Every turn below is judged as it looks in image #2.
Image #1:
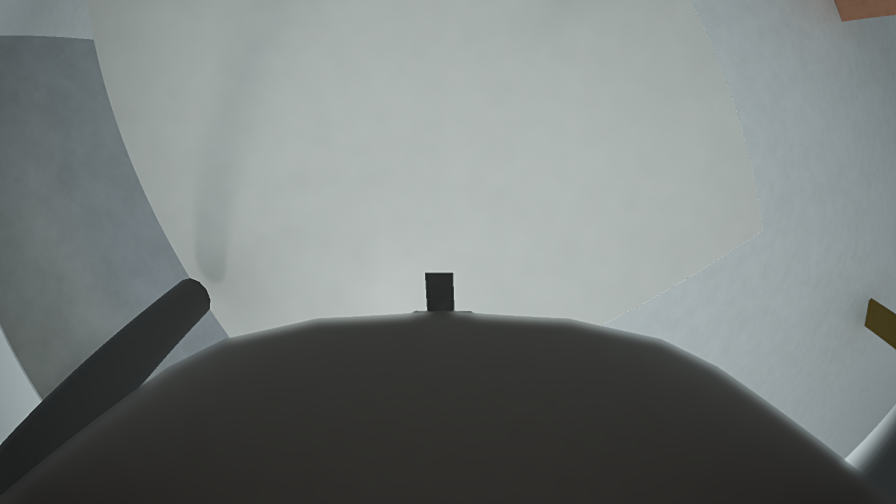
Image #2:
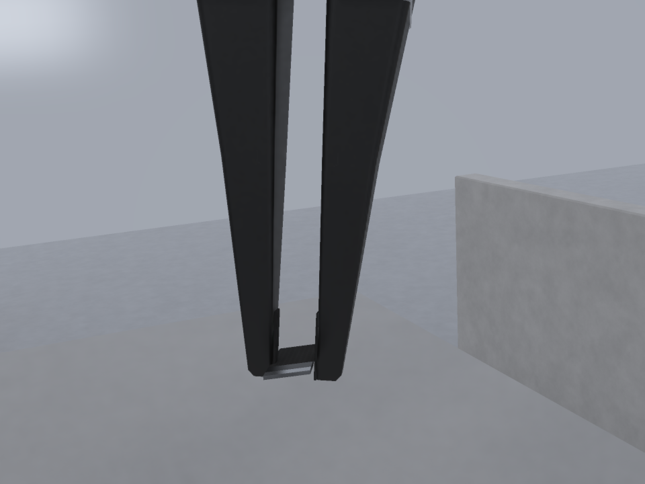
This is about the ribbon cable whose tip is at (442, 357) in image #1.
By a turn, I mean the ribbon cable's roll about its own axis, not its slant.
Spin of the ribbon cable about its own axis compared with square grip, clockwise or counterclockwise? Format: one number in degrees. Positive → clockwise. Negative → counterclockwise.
-10
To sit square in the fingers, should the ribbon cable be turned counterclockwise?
no
